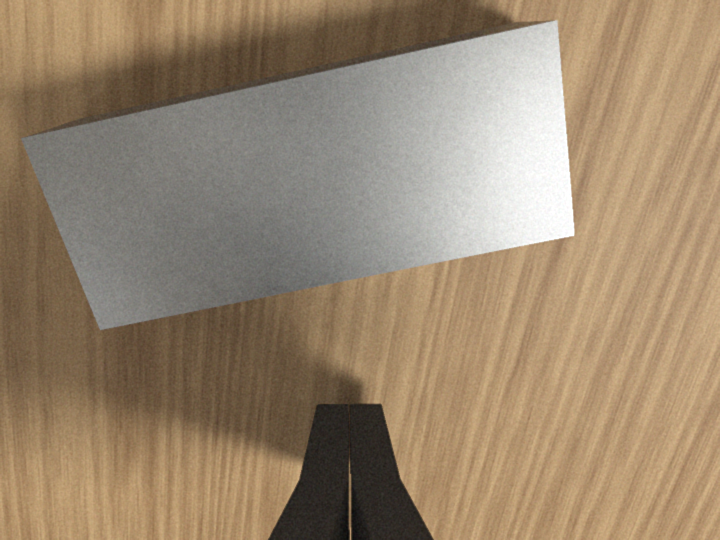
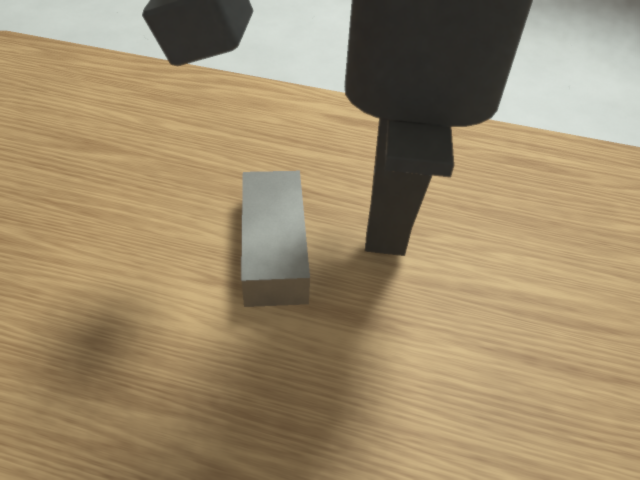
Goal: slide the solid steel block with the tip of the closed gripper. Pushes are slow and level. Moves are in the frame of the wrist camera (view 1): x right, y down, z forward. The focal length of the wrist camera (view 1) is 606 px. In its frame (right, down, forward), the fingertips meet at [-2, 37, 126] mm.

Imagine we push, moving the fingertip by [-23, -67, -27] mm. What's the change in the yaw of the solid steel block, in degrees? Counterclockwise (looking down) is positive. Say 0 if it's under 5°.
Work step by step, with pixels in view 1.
The push goes from [349, 447] to [206, 84].
In view 1, it goes mostly up.
The center of mass is at [312, 173]. Projected to the push's height, it's at [313, 167].
The push's line passes left of the center of mass.
Pushing up, left of the center of mass, turns it clockwise.
Answer: -47
